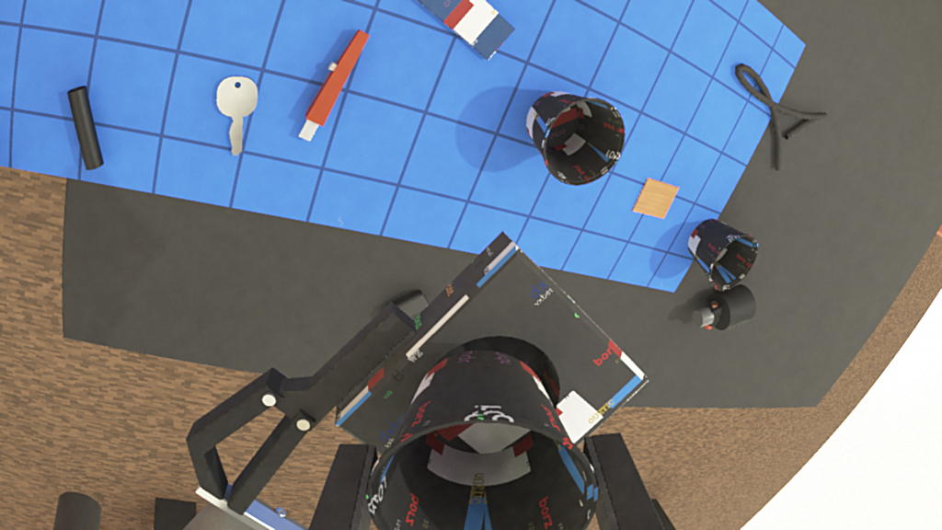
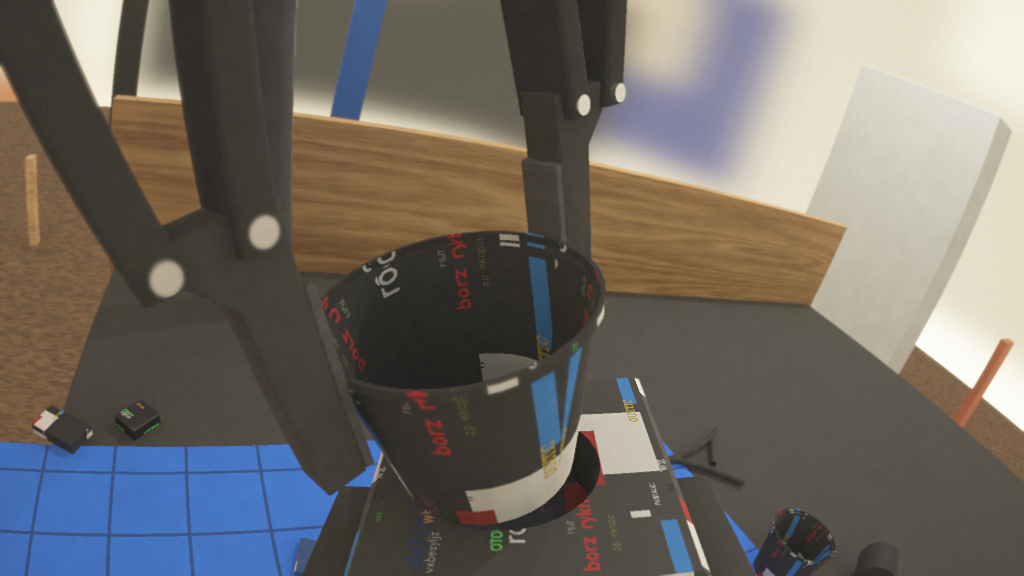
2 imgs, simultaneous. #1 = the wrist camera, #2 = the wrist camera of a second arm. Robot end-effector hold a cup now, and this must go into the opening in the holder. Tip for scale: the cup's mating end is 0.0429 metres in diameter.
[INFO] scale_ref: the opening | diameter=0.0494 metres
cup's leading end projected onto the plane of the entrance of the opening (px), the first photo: (478, 399)
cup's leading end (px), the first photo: (480, 405)
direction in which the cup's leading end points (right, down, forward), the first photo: [0.01, -0.36, 0.93]
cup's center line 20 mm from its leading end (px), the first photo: (481, 444)
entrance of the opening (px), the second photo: (502, 463)
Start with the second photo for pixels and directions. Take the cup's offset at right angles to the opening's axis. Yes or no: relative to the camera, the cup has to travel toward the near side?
No
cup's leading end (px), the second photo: (486, 456)
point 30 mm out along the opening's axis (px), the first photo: (511, 454)
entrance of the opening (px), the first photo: (490, 400)
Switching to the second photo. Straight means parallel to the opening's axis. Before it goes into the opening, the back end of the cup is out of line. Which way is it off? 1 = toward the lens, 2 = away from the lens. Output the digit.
1
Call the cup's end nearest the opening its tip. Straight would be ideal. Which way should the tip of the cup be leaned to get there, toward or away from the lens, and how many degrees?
Toward the lens, 9°
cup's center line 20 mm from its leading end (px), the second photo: (474, 395)
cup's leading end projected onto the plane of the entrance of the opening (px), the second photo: (487, 468)
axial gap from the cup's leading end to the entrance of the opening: 4.1 mm
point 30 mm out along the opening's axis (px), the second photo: (497, 360)
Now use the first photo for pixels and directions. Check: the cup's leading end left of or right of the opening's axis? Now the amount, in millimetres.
3.7 mm left
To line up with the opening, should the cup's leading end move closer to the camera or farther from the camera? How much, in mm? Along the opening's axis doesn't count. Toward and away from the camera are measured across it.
2.4 mm farther
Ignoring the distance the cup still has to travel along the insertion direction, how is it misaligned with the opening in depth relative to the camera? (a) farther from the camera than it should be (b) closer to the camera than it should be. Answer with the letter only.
b
